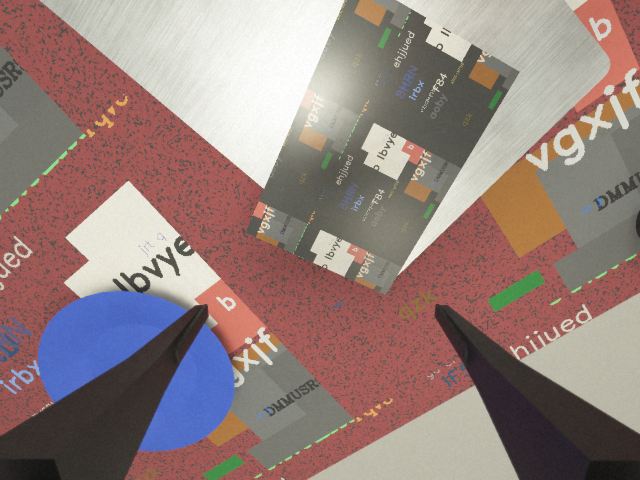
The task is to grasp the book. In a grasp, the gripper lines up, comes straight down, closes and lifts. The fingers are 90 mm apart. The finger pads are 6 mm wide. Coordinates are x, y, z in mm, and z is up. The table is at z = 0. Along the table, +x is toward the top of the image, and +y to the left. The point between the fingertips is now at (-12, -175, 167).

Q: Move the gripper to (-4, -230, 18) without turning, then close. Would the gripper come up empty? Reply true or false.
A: true

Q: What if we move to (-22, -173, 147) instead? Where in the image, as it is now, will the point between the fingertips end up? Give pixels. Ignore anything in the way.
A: (316, 306)

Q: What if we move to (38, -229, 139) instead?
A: (447, 172)

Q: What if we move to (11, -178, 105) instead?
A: (326, 215)

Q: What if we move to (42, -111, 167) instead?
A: (138, 171)
